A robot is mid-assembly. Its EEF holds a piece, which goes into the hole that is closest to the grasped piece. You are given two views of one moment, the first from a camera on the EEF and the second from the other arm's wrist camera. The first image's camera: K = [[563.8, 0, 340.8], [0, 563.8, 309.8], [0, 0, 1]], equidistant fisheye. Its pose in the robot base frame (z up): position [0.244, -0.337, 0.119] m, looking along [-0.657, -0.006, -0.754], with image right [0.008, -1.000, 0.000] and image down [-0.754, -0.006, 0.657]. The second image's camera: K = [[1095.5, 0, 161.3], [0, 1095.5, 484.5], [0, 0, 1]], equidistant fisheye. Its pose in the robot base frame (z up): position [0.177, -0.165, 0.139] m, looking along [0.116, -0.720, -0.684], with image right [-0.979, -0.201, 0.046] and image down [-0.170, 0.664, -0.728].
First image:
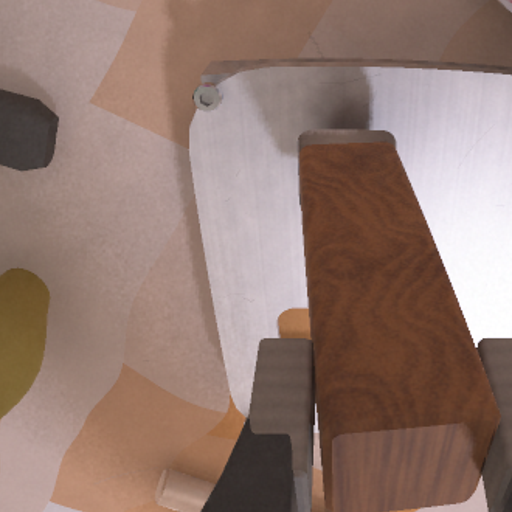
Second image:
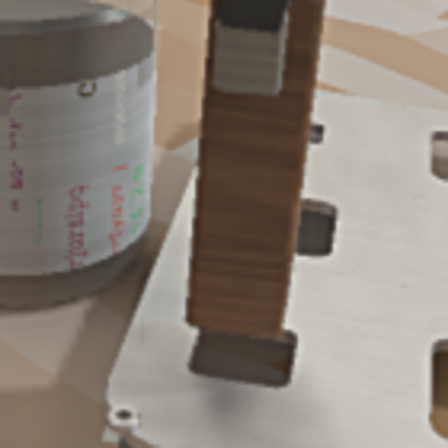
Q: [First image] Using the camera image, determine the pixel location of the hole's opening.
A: (346, 173)
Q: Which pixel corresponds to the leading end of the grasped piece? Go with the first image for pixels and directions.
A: (347, 184)
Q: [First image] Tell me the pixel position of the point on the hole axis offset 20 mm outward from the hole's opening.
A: (347, 224)
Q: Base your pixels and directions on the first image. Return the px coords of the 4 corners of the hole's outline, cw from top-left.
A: (296, 129), (397, 130), (391, 215), (299, 214)
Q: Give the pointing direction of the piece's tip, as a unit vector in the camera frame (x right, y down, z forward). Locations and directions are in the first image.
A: [-0.09, -0.65, 0.75]
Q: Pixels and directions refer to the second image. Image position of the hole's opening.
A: (244, 351)
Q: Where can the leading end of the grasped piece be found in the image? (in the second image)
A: (237, 313)
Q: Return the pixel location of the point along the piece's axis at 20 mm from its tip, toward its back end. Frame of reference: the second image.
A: (247, 218)
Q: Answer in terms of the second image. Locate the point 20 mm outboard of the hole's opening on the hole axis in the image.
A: (253, 264)
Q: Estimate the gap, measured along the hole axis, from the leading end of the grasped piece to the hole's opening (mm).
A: 8.6
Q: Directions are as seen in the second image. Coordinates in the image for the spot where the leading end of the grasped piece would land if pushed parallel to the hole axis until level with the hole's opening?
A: (233, 349)
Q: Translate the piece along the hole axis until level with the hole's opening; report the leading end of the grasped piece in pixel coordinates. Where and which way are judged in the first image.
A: (347, 164)
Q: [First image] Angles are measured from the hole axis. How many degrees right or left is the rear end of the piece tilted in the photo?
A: 5.4° right.
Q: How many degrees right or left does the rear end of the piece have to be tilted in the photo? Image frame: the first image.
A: 5.4° left.
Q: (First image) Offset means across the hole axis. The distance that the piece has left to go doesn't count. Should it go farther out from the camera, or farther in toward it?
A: Farther out from the camera, 2.1 mm.
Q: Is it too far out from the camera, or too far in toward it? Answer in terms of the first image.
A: Too far in toward the camera, 2.1 mm.
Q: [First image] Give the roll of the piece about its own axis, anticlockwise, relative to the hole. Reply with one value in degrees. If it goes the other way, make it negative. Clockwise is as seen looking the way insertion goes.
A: +0.5
